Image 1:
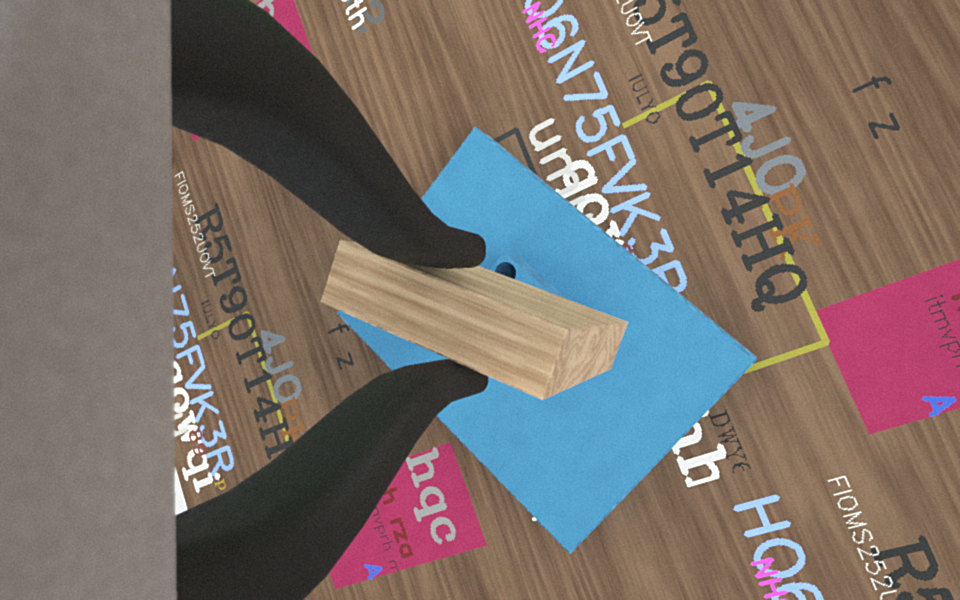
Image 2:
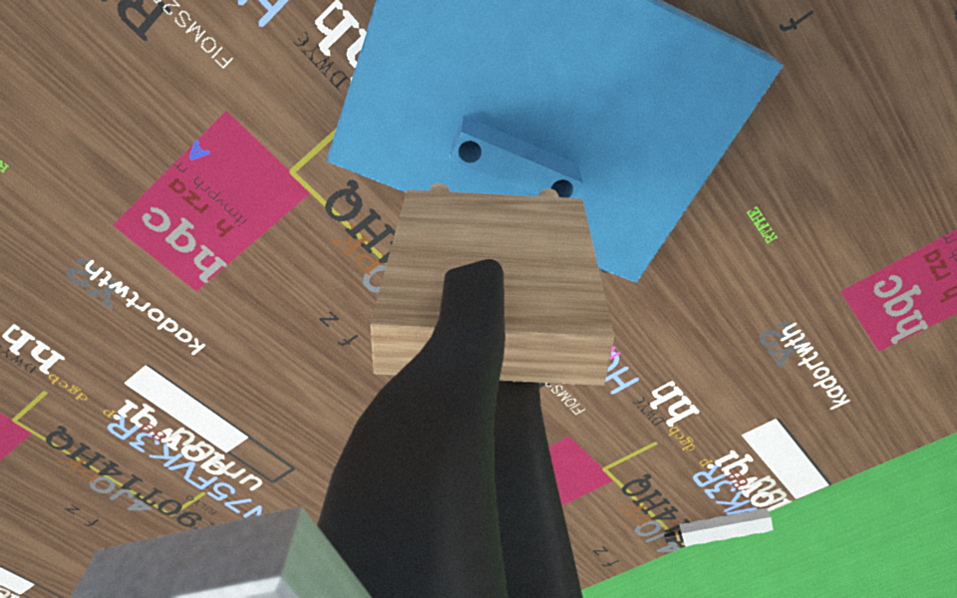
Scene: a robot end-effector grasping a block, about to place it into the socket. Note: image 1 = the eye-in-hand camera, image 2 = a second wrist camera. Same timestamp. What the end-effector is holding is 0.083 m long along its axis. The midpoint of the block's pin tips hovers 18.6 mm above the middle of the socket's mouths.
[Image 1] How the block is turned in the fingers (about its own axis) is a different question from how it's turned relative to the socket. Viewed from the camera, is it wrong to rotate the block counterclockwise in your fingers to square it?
No
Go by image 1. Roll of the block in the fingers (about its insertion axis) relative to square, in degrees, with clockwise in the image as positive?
22°
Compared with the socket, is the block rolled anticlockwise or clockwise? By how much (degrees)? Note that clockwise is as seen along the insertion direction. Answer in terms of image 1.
anticlockwise, 21°
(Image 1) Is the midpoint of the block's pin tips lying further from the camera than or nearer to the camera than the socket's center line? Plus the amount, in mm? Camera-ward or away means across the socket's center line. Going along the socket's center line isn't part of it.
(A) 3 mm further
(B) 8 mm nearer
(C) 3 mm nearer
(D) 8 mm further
B
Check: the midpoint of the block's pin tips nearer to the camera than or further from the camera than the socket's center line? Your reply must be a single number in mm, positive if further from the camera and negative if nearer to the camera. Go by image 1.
-8
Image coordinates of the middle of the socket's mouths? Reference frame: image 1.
(541, 306)
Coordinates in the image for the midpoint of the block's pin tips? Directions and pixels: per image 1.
(548, 312)
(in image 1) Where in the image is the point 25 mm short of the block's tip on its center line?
(523, 312)
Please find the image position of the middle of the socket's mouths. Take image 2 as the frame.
(516, 171)
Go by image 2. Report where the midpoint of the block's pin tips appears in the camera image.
(493, 195)
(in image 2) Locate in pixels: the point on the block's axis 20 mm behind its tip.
(493, 223)
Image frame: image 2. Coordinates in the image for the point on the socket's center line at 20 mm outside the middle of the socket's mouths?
(517, 196)
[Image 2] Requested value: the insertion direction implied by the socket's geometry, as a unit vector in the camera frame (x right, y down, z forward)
[0.03, -0.57, 0.82]
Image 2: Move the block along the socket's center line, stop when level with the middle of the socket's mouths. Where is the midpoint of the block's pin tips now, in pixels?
(494, 172)
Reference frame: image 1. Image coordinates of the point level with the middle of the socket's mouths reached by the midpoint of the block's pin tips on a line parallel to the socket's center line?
(562, 311)
